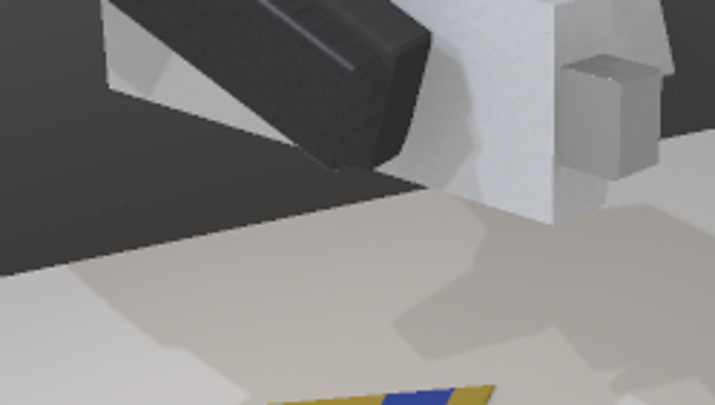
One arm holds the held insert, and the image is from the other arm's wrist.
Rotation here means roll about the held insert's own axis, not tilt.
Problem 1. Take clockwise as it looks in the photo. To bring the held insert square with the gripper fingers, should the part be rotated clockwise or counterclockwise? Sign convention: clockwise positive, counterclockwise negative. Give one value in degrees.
-12

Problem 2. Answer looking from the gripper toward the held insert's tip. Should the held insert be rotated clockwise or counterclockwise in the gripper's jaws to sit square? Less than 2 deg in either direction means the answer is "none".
clockwise

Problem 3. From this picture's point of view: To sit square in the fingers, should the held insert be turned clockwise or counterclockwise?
counterclockwise

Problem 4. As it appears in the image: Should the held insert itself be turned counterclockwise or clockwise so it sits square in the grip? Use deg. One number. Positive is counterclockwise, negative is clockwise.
12
